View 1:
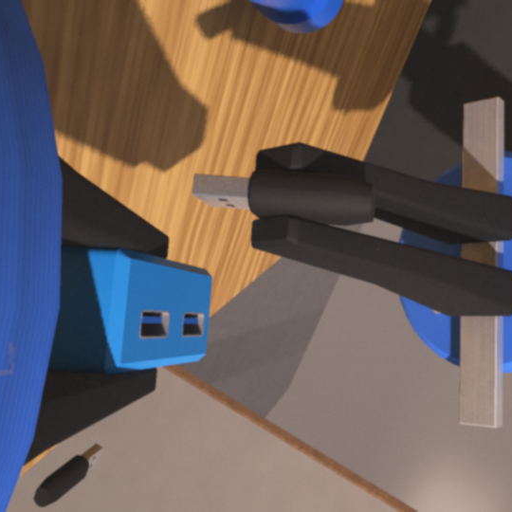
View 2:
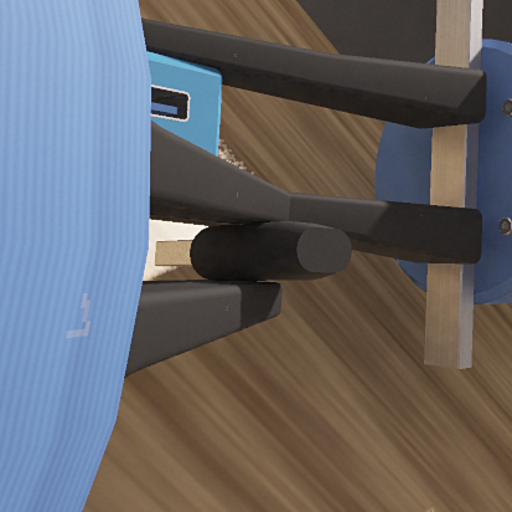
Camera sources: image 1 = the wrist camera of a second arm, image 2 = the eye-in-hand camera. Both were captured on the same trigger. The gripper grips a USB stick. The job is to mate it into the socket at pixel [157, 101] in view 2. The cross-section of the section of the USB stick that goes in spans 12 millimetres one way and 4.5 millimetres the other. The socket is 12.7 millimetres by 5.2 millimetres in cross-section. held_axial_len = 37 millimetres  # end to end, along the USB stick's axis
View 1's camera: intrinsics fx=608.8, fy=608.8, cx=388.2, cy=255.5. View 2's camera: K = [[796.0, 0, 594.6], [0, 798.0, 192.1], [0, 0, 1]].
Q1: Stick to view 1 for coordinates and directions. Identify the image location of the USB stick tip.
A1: (202, 190)

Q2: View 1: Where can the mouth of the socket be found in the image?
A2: (155, 324)

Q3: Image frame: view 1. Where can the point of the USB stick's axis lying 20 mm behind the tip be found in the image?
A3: (293, 197)

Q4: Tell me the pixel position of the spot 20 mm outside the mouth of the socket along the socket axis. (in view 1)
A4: (246, 329)

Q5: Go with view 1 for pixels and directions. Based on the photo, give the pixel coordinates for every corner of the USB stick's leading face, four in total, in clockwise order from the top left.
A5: (193, 173), (212, 187), (209, 206), (190, 194)

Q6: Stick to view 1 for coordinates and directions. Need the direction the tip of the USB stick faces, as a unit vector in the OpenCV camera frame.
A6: [-1.00, -0.08, 0.05]

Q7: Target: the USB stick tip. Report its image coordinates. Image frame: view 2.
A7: (185, 254)

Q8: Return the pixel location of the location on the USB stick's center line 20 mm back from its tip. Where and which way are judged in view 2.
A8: (256, 252)

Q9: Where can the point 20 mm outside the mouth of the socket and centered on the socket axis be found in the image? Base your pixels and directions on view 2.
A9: (226, 92)

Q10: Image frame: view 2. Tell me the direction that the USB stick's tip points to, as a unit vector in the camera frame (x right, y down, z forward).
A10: [-0.87, 0.06, 0.50]

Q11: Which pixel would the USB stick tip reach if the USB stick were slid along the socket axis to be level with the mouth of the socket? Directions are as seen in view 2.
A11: (156, 254)

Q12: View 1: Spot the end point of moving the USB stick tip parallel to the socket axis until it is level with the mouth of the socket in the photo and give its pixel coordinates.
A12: (163, 189)

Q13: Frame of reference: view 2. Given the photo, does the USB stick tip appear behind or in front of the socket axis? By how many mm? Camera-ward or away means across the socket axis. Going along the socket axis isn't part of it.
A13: 2.4 mm in front

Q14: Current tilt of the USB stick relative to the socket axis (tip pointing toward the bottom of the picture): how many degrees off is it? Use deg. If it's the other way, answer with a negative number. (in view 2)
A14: 2

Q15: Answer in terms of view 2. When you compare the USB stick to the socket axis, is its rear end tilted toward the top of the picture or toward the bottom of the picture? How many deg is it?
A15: 2° up

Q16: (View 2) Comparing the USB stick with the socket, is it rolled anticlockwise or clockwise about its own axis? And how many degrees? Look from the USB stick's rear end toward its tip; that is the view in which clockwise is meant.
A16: 1° clockwise

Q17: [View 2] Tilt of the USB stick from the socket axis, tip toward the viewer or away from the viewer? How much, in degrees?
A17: 2° away

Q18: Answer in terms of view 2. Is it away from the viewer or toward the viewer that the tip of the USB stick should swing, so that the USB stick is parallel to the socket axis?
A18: toward
